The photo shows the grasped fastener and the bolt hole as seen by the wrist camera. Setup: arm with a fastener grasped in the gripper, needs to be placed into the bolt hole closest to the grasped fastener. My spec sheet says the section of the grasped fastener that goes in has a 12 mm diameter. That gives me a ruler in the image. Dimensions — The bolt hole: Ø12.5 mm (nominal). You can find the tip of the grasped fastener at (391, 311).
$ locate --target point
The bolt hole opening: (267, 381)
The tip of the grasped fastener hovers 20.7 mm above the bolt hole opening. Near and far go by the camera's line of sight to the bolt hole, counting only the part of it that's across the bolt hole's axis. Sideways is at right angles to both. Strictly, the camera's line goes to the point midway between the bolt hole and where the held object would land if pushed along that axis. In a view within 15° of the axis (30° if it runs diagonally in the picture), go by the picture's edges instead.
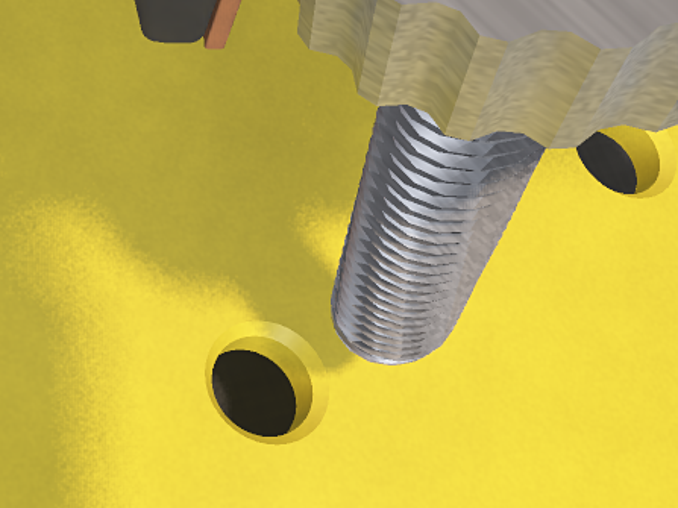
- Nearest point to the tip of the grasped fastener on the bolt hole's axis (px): (358, 308)
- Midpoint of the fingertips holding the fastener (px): (439, 9)

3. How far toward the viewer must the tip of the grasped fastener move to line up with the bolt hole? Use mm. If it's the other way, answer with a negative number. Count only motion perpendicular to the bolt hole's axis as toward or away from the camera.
2.8
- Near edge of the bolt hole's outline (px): (230, 411)

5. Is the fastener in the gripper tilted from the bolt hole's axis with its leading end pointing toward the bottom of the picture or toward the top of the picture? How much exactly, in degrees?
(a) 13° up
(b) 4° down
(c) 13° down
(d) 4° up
c

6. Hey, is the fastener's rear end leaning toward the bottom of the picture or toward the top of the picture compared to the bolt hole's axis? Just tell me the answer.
Up

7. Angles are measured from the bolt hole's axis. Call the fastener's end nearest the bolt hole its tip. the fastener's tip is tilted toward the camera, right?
no

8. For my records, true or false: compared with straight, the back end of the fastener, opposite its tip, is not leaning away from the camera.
True
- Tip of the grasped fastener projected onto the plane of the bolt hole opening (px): (296, 383)
